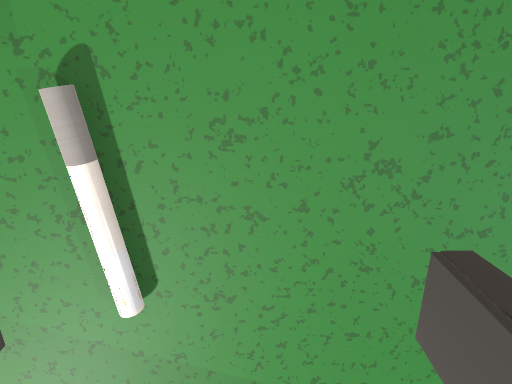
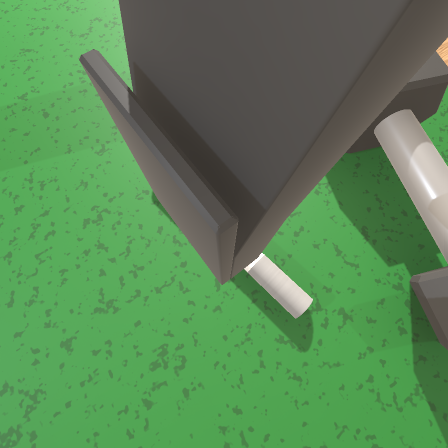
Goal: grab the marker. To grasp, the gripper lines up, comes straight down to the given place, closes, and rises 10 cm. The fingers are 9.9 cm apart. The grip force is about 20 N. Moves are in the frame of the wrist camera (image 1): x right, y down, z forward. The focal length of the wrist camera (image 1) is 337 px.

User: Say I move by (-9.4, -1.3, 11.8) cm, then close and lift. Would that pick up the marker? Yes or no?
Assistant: Yes

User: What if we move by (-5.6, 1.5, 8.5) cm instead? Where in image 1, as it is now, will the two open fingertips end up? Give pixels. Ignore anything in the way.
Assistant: (13, 276) and (219, 273)

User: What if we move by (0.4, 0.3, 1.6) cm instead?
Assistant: (54, 294) and (408, 287)

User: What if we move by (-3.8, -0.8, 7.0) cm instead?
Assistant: (31, 231) and (257, 227)

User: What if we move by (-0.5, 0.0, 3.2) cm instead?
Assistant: (53, 271) and (358, 266)
